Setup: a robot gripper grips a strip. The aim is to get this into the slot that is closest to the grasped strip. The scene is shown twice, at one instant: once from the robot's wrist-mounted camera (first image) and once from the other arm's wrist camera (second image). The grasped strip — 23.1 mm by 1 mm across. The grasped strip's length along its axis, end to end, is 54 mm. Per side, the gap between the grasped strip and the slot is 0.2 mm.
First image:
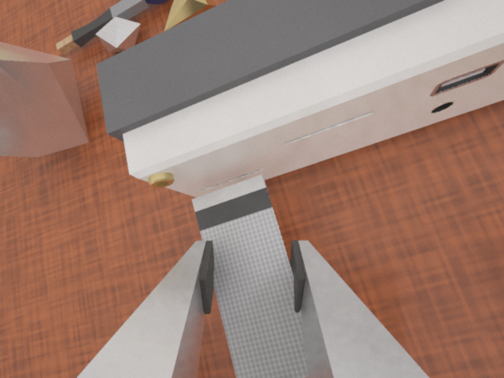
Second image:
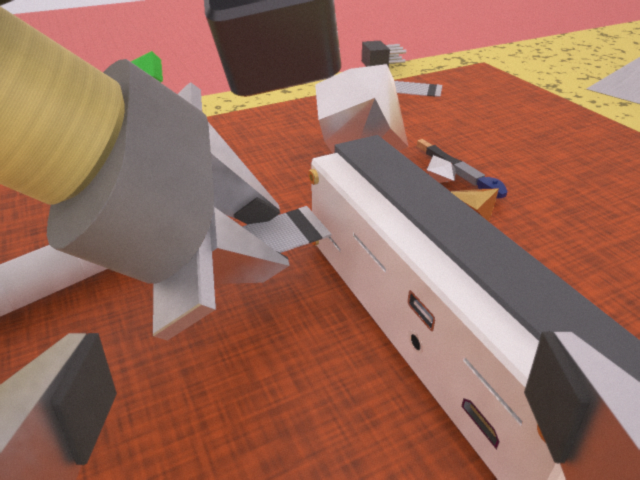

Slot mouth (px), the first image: (230, 180)
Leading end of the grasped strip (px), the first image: (226, 187)
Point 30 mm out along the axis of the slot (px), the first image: (253, 269)
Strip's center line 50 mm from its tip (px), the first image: (275, 365)
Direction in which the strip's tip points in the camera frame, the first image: [-0.28, -0.94, 0.21]
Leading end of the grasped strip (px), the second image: (318, 220)
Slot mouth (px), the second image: (327, 235)
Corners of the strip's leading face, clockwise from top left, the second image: (306, 205), (331, 233), (331, 235), (306, 207)
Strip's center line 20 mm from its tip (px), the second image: (274, 234)
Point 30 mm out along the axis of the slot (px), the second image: (263, 254)
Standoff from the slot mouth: 4.9 mm
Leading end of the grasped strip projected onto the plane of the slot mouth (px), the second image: (329, 217)
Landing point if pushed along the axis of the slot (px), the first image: (222, 172)
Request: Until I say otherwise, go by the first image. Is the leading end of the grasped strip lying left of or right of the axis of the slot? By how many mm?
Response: Left, 1.7 mm
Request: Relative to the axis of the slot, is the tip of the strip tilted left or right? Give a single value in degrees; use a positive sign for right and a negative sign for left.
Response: -1
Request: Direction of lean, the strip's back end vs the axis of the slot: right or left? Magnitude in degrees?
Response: Right, 1 degree
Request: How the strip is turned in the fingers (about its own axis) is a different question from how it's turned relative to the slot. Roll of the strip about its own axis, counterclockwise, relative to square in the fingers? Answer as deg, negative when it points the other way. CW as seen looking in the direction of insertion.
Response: 16
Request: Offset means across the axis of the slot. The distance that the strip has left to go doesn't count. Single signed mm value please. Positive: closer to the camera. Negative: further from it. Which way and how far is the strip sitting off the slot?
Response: 10.3
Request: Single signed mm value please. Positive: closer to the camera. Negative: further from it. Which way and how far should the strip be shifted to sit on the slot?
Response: -10.3
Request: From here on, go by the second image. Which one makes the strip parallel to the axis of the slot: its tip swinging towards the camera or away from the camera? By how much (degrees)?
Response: Away, 1 degree
